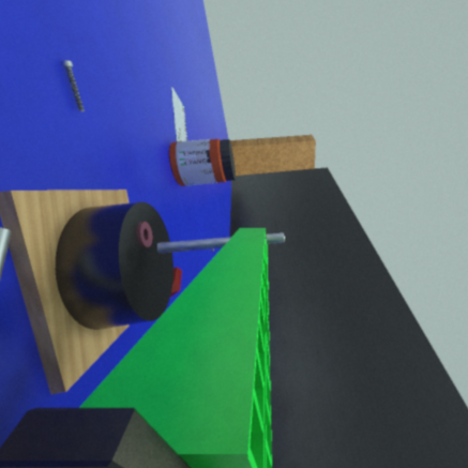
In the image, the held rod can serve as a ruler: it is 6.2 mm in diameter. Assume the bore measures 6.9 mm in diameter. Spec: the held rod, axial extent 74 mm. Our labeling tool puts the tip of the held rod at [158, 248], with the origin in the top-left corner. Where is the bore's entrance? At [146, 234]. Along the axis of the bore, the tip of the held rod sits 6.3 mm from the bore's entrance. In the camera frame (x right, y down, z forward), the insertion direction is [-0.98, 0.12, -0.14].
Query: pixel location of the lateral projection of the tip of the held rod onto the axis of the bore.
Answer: [158, 233]

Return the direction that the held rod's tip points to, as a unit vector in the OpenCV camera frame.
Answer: [-0.98, 0.08, -0.17]

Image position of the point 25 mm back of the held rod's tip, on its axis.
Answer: [203, 244]

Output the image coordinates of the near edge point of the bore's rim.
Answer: [144, 234]

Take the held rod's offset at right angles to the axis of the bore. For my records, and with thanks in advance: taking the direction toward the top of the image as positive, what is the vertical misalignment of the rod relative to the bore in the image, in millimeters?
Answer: -8.8 mm

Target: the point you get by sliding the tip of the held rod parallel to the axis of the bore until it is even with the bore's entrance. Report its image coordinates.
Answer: [147, 249]

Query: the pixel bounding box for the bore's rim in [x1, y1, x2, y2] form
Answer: [143, 228, 149, 240]

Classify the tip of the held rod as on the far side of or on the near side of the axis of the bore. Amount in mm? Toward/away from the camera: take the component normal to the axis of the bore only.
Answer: 1.9 mm to the near side

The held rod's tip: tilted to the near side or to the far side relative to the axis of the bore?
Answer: Near side

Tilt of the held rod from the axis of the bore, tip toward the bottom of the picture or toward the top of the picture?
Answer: Up

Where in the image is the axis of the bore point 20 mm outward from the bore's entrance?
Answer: [182, 230]

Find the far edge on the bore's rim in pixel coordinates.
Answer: [149, 234]

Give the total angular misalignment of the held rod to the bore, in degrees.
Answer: 3
